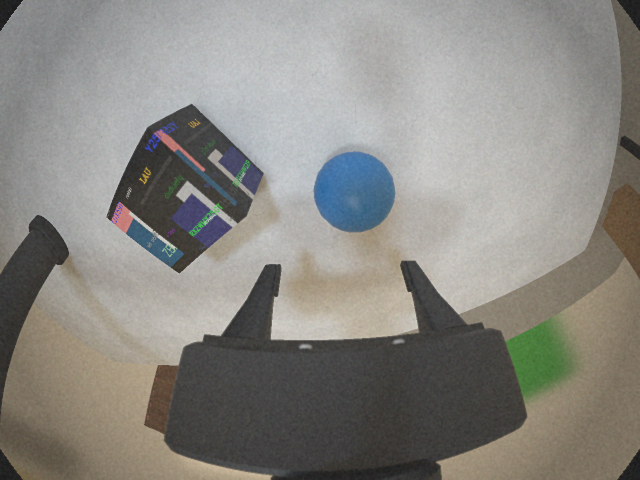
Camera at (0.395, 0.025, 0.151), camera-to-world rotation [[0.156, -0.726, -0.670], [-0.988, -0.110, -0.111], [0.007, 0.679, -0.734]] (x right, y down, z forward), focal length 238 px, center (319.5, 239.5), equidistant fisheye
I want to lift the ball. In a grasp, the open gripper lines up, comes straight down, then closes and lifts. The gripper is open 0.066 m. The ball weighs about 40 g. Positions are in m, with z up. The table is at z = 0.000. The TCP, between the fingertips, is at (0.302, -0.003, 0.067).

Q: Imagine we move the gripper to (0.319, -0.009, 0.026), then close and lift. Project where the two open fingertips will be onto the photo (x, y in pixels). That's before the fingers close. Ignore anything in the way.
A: (300, 198) and (402, 197)

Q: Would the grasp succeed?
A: Yes
